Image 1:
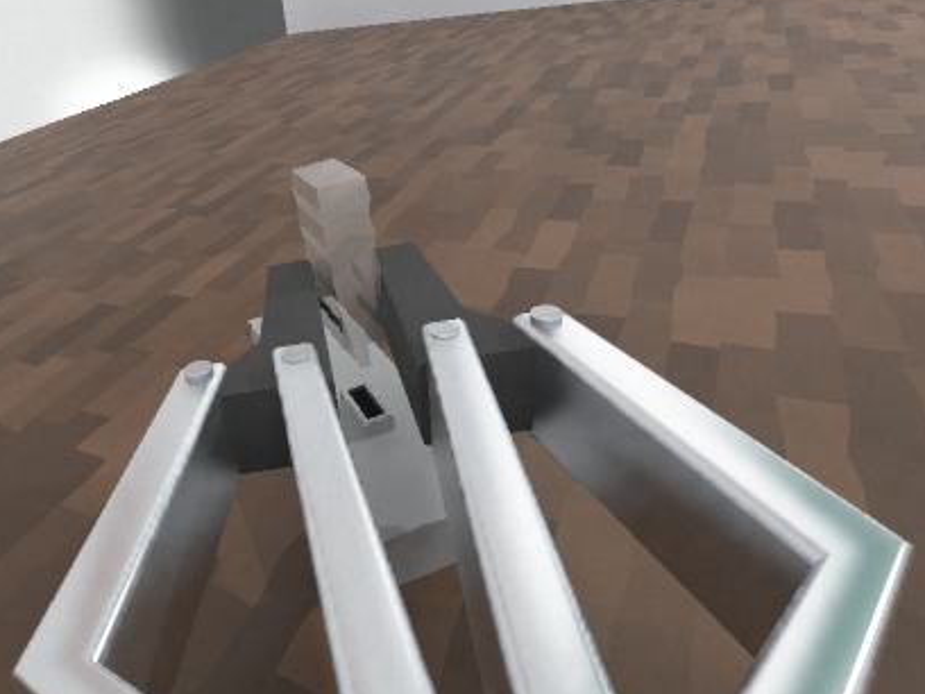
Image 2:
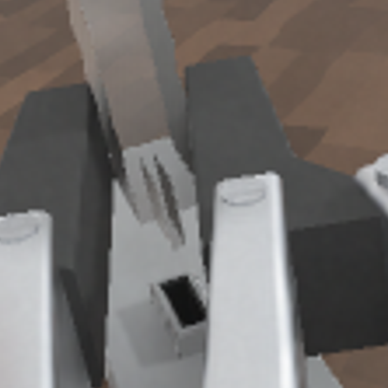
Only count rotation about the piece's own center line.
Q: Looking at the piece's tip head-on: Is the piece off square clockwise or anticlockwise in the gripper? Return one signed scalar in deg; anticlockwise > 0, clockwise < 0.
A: -15

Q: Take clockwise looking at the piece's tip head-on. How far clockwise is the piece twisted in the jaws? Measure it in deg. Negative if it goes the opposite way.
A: +15

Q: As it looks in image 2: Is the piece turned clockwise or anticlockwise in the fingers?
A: anticlockwise
